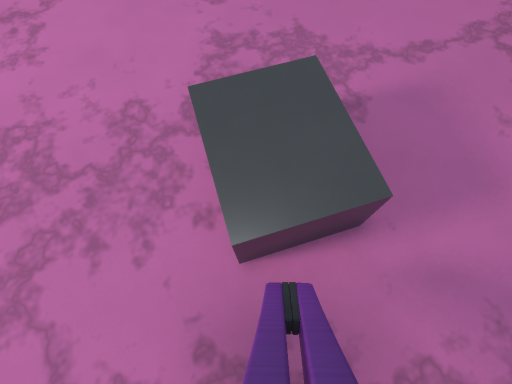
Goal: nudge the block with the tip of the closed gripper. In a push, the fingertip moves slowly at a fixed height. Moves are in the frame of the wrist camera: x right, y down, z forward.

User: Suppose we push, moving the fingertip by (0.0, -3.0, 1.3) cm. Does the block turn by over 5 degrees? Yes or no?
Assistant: No

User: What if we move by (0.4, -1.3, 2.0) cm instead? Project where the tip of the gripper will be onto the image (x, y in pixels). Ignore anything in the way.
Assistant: (291, 244)
